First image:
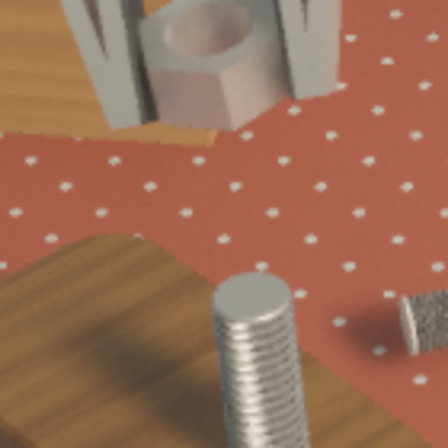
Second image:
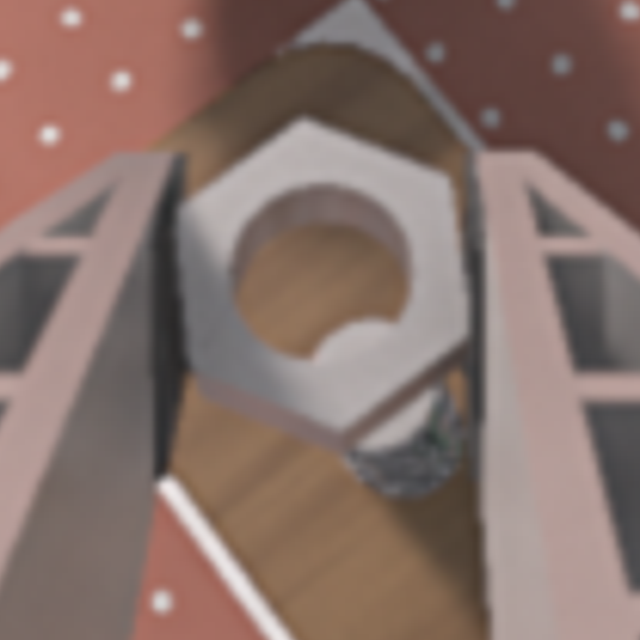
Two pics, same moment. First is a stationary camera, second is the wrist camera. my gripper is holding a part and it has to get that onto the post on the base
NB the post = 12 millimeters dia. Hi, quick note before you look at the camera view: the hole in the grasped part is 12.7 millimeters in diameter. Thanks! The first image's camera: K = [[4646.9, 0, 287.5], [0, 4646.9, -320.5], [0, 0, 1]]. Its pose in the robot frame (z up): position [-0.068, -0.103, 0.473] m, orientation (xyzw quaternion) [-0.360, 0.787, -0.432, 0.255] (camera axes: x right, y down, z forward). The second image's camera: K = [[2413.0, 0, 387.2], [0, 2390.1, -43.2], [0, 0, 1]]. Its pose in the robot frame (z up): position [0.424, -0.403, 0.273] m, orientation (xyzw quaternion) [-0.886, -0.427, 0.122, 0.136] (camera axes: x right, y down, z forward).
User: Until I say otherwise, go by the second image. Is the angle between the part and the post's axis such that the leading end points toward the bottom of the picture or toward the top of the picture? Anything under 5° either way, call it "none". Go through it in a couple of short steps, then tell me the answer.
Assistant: Leading end at (325,305)
10 mm back along its center line: (321,272)
If it were straight, that would be at (307,275)
The difference has a component of 3.6 px toward the top of the picture
At about 14.18 px/mm, that's 3.6 / 14.18 = 0.3 mm
Its top leans asin(0.3 / 10) = 2° that way, so its leading end points toward the bottom of the picture
Answer: none
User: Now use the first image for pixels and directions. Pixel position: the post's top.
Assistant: (251,295)
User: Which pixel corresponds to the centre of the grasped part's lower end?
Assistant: (223,87)
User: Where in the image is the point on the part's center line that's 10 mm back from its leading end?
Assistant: (209,30)
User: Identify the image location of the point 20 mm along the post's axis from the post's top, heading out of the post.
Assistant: (237,183)
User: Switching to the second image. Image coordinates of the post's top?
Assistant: (372,384)
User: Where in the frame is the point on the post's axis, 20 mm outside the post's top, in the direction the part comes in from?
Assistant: (345,340)
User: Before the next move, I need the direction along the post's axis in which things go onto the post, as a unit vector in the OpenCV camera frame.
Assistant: [0.10, 0.34, 0.93]
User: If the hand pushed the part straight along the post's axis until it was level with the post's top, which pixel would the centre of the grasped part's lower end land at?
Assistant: (376,391)
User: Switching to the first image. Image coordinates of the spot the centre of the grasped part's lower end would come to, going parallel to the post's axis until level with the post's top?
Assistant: (248,293)
